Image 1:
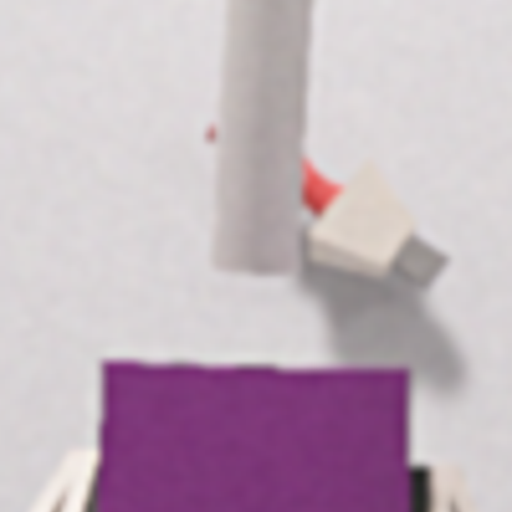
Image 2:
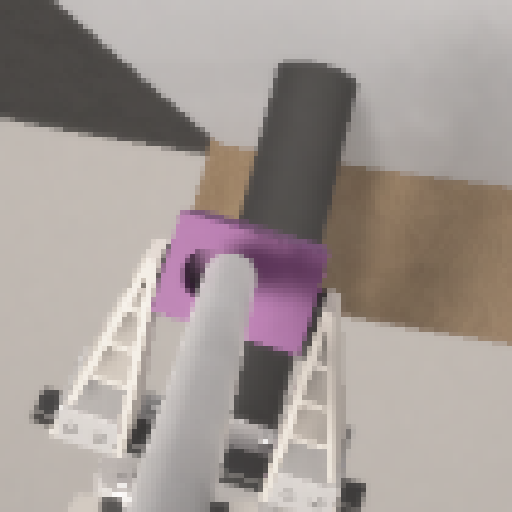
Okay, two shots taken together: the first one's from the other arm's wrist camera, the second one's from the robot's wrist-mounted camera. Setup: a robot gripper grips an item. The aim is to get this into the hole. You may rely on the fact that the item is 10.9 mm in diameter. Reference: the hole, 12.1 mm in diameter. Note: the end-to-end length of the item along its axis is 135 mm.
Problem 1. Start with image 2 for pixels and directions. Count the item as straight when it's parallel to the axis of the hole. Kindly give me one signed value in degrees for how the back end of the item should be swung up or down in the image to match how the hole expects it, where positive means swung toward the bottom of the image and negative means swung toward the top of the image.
-12°
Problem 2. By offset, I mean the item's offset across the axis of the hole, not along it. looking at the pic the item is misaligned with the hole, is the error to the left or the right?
to the right
